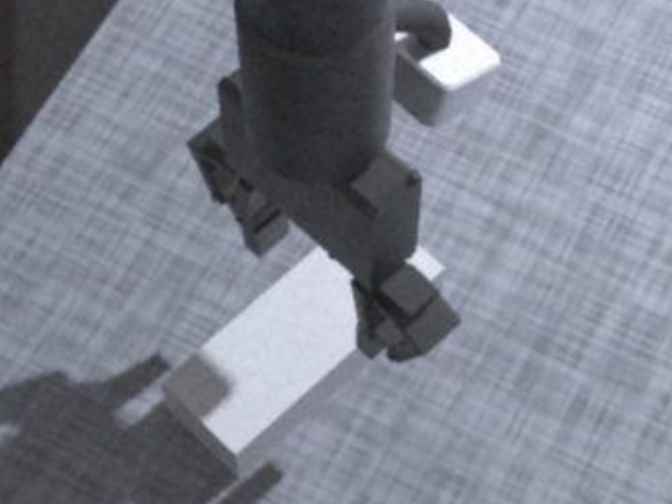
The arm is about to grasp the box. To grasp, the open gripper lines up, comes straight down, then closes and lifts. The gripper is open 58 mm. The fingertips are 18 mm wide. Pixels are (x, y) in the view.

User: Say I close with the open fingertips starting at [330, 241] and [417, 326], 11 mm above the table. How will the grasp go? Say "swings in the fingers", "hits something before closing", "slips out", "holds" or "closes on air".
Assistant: holds
